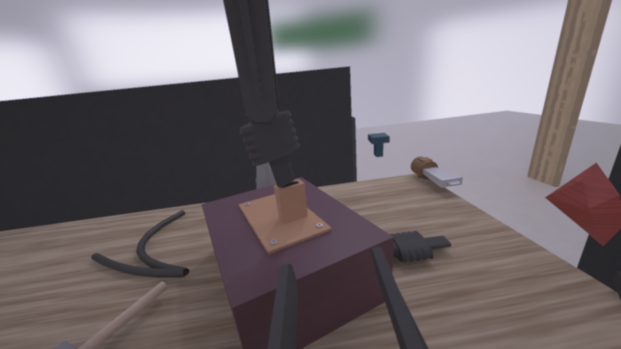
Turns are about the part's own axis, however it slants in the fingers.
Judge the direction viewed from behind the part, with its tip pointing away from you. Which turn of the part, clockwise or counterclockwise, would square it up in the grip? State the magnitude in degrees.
30 deg clockwise
